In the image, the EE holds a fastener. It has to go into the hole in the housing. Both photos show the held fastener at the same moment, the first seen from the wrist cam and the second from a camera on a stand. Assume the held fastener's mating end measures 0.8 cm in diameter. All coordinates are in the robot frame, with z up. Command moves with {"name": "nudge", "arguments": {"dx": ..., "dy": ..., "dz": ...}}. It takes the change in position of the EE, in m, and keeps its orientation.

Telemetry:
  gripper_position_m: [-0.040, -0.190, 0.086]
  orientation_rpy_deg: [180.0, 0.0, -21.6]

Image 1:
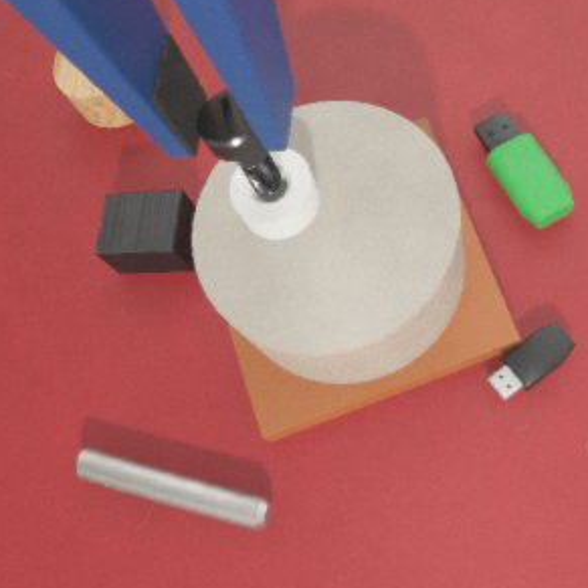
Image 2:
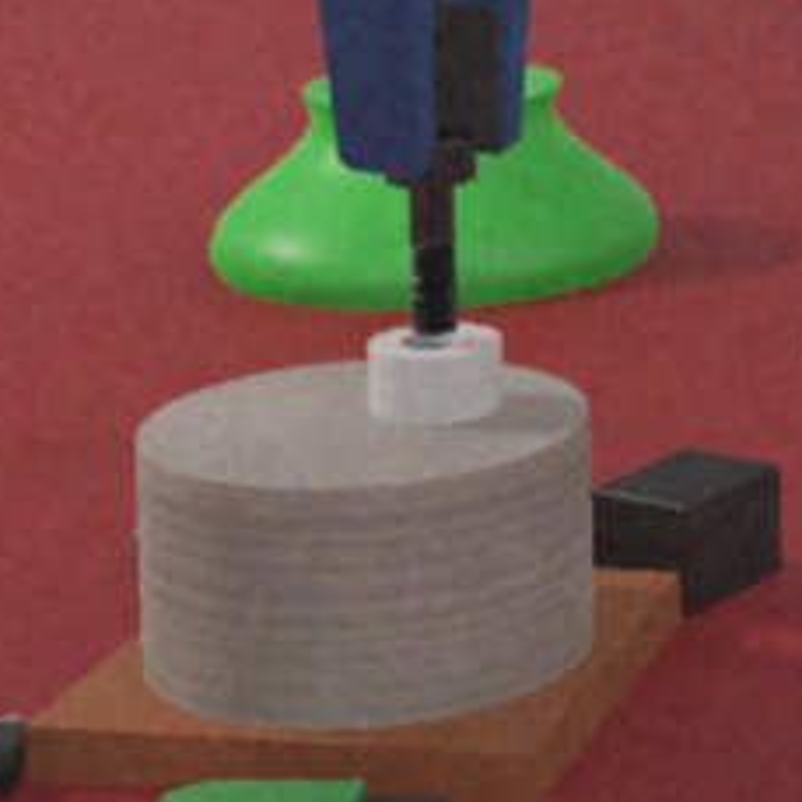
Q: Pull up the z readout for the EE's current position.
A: 0.086 m
